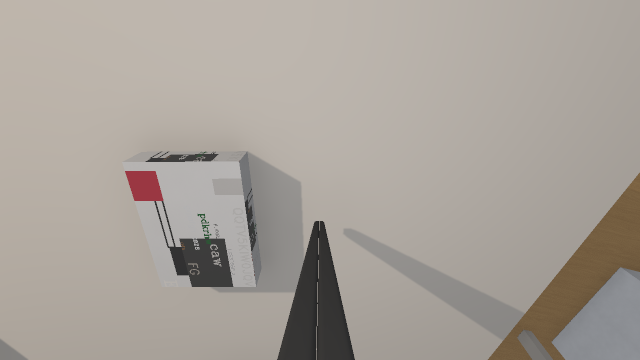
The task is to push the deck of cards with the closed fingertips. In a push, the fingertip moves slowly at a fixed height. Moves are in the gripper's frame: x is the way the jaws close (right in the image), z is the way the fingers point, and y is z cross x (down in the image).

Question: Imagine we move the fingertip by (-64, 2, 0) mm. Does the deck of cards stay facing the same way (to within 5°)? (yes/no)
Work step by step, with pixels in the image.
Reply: The push goes from (319, 224) to (211, 224).
In the image, it goes mostly left.
The center of mass is at (202, 223).
The push's line passes through the center of mass.
Pushing left, through the center of mass, slides it with almost no turn.
Answer: yes

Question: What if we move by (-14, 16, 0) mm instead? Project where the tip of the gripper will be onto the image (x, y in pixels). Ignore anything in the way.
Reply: (296, 245)

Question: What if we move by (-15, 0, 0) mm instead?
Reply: (293, 223)

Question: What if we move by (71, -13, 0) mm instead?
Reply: (442, 208)

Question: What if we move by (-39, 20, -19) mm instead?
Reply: (249, 270)

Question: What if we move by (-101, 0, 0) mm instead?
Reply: (149, 220)
